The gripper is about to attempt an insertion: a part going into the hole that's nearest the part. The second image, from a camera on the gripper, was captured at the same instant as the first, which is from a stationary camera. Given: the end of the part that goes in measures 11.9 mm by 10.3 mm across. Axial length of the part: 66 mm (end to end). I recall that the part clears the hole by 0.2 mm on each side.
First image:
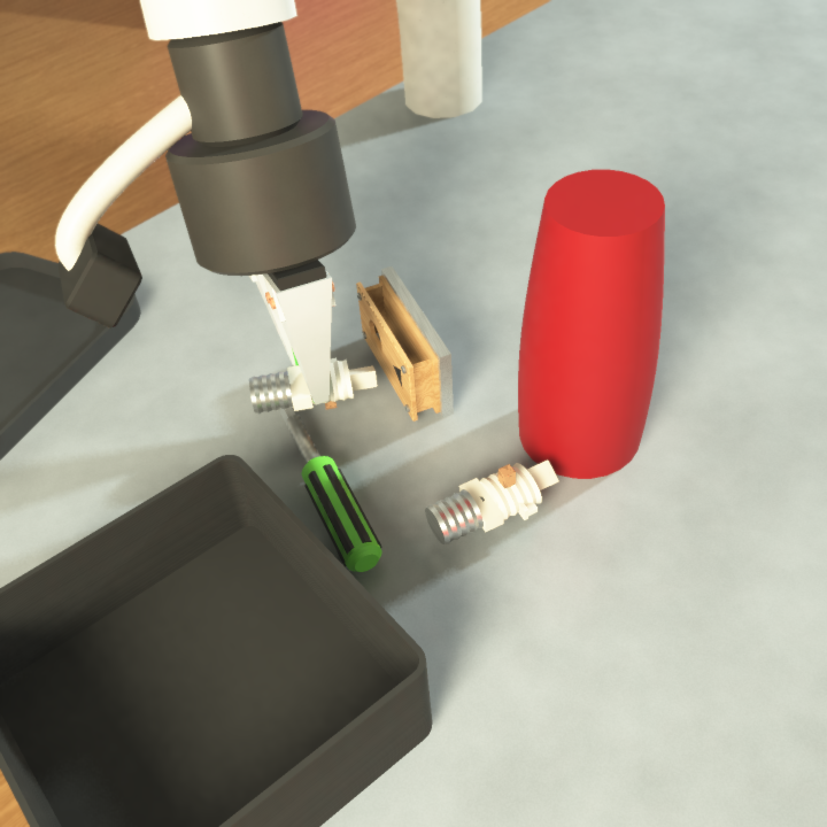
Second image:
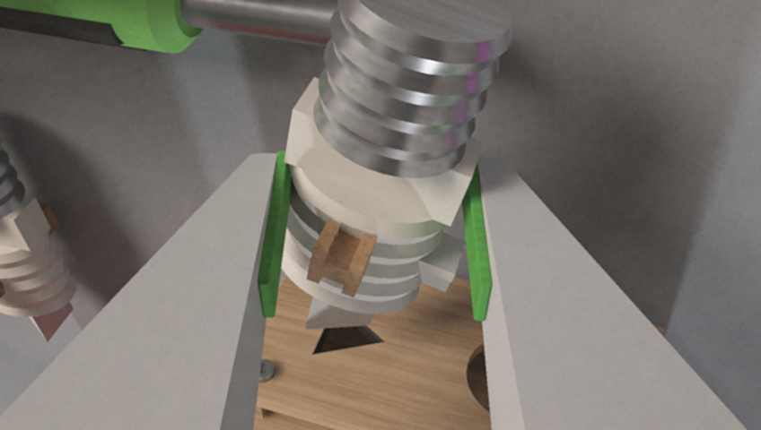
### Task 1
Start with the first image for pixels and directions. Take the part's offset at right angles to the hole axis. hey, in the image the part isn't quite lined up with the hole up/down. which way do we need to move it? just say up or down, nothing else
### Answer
down
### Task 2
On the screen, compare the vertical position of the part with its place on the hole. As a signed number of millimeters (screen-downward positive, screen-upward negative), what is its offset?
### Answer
-4 mm
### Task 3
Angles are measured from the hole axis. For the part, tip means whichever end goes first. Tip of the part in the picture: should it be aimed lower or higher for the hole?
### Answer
higher
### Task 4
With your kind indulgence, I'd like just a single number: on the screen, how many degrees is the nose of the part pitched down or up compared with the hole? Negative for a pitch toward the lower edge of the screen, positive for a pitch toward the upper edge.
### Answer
-9°
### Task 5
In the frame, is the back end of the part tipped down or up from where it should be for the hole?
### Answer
up
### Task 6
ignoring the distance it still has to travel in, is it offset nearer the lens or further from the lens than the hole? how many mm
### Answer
nearer the lens, 4 mm
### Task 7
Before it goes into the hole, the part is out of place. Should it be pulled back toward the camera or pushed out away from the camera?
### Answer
Pushed out
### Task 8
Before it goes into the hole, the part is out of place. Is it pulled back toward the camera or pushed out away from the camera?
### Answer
Pulled back
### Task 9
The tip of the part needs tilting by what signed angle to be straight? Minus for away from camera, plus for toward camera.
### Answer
-8°
